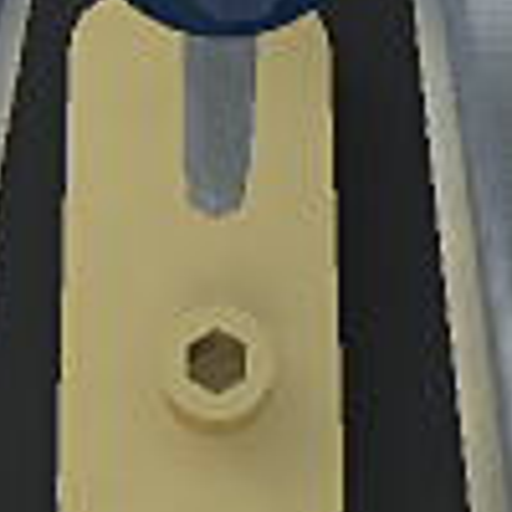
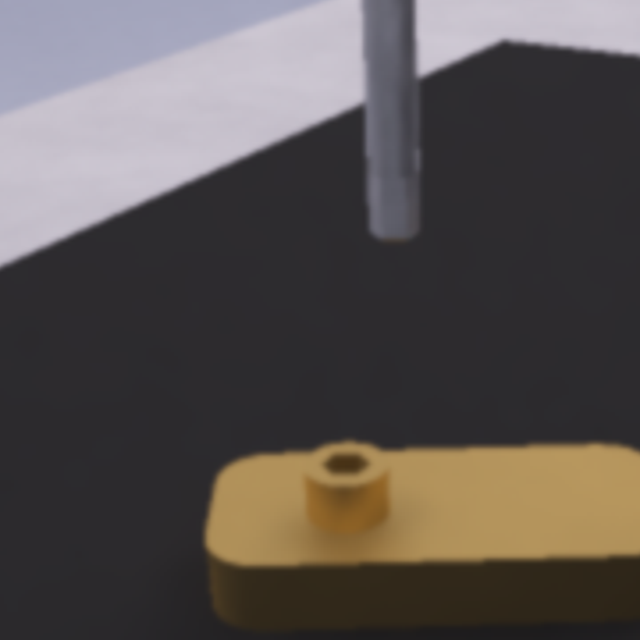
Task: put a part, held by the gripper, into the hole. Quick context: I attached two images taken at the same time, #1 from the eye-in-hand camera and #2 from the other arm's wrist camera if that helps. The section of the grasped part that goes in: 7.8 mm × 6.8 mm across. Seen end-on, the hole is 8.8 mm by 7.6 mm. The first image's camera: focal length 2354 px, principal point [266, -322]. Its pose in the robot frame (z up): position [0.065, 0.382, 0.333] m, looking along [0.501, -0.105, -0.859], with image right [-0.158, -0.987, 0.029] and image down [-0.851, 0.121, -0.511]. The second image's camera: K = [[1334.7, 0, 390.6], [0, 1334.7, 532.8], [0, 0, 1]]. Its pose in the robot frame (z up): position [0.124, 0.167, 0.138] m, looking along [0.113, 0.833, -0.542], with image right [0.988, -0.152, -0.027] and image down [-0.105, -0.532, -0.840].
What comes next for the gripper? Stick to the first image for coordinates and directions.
Twist the part 2° counterclockwise, as seen from its tail end. Shift the part 1 mm right and 9 mm toward the camera. Then push it straight in.
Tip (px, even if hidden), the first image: [215, 189]
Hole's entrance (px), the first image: [217, 361]
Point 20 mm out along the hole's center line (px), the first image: [218, 319]
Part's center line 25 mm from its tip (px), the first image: [217, 114]
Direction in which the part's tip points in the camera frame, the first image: [-0.03, 0.51, 0.86]
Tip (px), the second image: [394, 233]
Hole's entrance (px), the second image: [346, 464]
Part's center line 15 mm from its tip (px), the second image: [392, 138]
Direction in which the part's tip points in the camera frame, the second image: [0.03, 0.84, 0.54]
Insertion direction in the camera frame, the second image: [0.03, 0.84, 0.54]
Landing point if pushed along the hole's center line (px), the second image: [401, 460]
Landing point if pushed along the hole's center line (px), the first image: [212, 289]
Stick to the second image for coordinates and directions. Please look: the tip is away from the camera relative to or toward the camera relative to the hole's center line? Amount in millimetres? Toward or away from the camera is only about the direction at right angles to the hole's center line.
0 mm
